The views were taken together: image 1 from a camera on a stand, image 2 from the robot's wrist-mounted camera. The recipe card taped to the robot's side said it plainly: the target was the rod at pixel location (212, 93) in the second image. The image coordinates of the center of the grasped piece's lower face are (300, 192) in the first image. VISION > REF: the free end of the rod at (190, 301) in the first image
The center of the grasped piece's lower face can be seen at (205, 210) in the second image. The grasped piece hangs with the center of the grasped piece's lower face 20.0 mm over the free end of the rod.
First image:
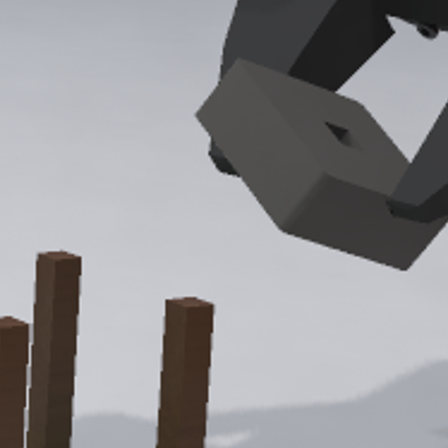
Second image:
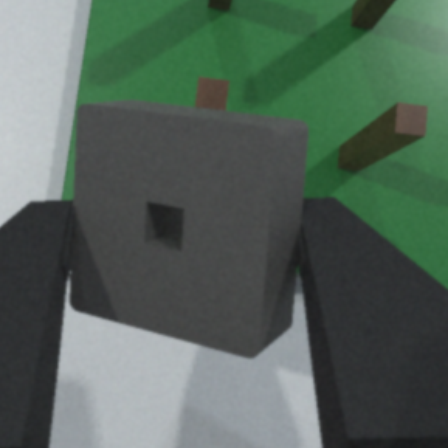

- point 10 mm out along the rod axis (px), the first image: (193, 252)
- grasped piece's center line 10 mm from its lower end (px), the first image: (330, 155)
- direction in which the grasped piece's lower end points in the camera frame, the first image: [-0.52, 0.75, 0.41]
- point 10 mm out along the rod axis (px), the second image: (214, 82)
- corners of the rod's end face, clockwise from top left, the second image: (198, 76), (229, 80), (225, 110), (194, 106)
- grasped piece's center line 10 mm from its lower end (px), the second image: (178, 220)
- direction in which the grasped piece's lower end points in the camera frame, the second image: [0.45, -0.10, 0.89]
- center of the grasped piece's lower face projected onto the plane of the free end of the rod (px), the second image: (201, 217)
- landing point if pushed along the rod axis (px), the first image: (292, 289)
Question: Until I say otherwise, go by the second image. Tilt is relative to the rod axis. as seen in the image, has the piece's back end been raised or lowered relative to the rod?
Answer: it's been lowered.
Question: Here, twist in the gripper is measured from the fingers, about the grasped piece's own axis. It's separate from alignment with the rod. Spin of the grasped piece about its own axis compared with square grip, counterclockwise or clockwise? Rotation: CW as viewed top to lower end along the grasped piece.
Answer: clockwise
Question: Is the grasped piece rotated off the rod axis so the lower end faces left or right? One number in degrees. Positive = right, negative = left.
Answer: 30
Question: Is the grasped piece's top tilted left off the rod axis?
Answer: yes
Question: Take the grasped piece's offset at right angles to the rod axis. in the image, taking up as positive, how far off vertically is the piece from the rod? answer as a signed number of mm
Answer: -27.0 mm
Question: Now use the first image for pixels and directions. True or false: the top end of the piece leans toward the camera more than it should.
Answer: True
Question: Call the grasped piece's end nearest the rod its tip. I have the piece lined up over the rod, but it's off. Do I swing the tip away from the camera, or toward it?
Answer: Toward the camera.
